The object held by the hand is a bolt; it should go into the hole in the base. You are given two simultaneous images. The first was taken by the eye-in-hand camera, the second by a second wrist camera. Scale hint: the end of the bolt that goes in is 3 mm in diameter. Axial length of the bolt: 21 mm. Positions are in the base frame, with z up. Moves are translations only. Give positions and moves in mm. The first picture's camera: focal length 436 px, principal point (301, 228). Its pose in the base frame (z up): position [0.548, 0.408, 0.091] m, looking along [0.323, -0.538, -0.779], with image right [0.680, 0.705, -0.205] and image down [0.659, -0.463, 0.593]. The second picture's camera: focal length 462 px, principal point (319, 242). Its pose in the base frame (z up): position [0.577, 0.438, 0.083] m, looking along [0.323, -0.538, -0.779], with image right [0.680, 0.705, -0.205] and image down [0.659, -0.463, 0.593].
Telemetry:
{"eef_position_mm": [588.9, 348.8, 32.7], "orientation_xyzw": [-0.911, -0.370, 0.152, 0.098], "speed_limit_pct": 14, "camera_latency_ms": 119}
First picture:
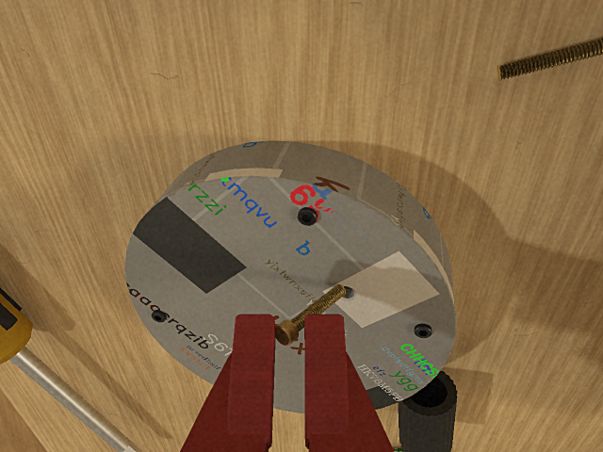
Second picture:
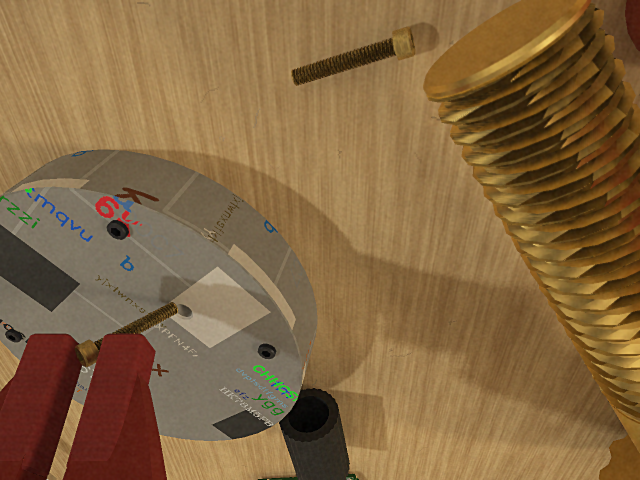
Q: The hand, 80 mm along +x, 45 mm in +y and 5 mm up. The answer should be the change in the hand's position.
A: [80.0, 45.0, 5.0]
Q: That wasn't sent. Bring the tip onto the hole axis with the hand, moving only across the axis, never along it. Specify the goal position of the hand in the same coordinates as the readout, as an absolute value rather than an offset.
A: [591.1, 348.4, 32.7]
